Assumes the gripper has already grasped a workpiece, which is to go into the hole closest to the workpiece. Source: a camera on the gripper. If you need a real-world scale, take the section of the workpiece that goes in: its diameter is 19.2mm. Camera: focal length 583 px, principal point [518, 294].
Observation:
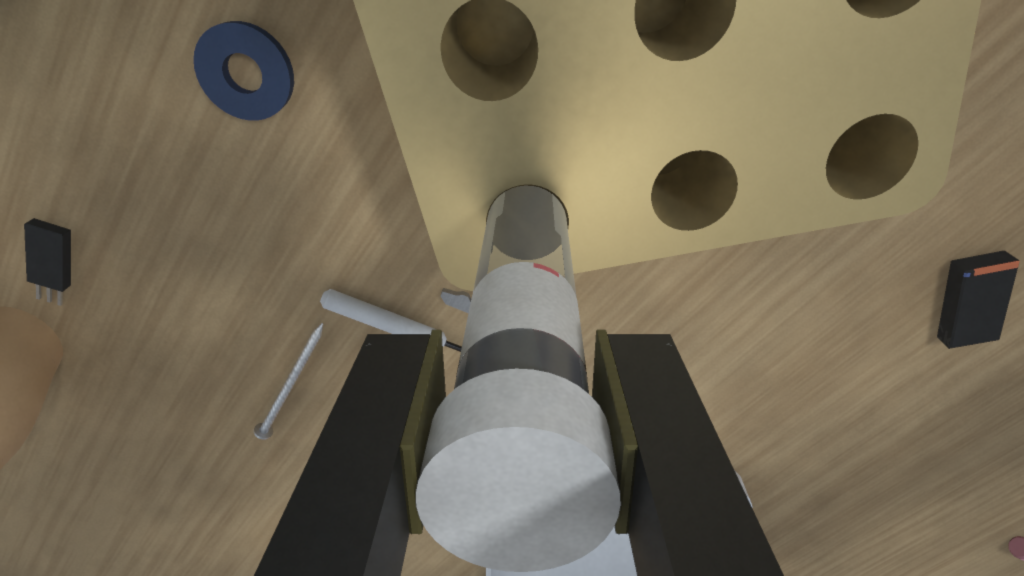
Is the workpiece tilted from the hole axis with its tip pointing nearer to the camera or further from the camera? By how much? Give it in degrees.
Further, 4°

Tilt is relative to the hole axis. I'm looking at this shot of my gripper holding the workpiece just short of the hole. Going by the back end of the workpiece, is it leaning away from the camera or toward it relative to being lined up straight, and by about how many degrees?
Toward the camera, 4°
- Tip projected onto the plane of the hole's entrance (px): [526, 218]
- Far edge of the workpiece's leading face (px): [528, 254]

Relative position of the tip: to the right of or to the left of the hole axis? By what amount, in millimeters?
0 mm
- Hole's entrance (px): [527, 223]
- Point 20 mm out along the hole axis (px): [528, 263]
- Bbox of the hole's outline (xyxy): [486, 184, 568, 260]
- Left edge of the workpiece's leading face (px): [491, 223]
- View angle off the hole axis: 26°
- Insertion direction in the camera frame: [0.00, -0.54, 0.84]
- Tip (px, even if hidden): [526, 222]

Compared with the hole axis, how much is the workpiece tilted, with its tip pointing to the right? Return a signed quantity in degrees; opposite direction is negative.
1
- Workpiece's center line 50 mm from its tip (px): [523, 332]

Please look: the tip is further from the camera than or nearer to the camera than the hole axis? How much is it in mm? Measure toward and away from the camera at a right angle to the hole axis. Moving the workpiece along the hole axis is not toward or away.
Nearer, 2 mm

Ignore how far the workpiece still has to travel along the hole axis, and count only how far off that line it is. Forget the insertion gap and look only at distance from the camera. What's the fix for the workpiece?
Move it away from the camera.
